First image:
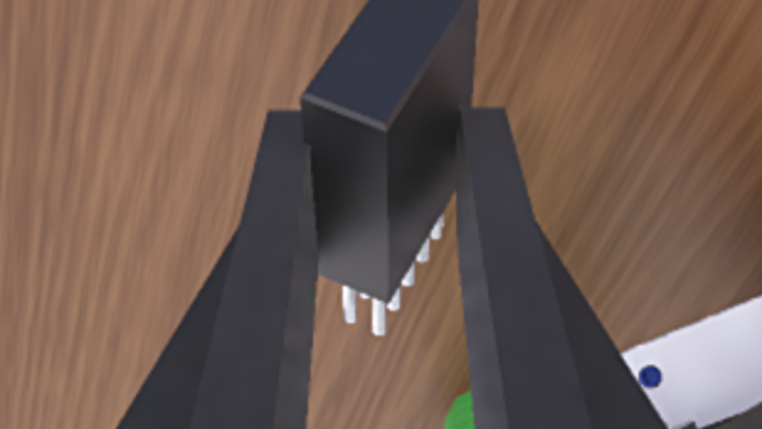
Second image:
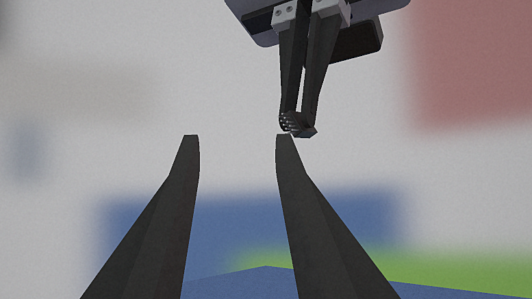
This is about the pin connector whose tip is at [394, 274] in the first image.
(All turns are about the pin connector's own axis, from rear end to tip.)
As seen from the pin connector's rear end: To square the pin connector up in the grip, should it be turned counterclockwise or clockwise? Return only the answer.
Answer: counterclockwise
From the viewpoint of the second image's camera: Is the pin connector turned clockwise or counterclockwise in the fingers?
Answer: counterclockwise
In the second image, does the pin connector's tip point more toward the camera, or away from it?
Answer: toward
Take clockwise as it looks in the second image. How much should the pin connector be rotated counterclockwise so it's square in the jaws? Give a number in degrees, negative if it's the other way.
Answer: -27
